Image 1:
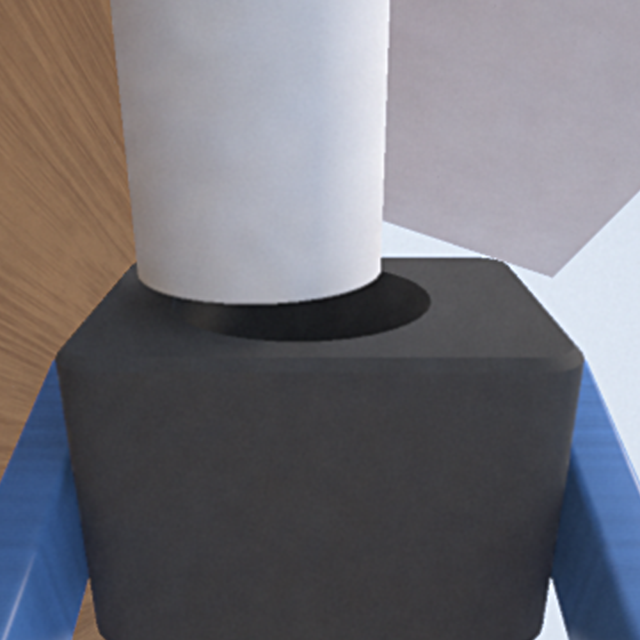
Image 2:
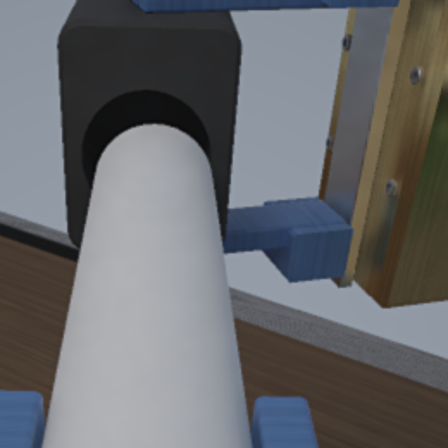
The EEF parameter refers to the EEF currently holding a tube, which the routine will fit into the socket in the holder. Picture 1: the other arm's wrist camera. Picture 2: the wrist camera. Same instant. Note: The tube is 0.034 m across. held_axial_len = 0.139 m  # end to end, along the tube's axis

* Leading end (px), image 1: (260, 266)
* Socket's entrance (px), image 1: (301, 296)
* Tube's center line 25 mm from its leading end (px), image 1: (254, 74)
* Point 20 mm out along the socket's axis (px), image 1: (300, 155)
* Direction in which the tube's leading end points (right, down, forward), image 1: [0.00, 0.91, 0.42]
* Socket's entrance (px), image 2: (146, 158)
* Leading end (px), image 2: (153, 184)
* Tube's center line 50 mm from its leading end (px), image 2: (151, 263)
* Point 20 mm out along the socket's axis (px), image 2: (145, 184)
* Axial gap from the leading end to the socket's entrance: 5.2 mm
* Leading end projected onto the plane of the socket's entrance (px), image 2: (153, 178)
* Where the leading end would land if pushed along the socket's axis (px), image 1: (261, 301)
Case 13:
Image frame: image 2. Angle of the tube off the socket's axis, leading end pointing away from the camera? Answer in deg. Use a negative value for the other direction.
0
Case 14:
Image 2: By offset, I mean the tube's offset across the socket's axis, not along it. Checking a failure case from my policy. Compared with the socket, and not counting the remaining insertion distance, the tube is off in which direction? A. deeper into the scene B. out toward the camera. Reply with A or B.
A
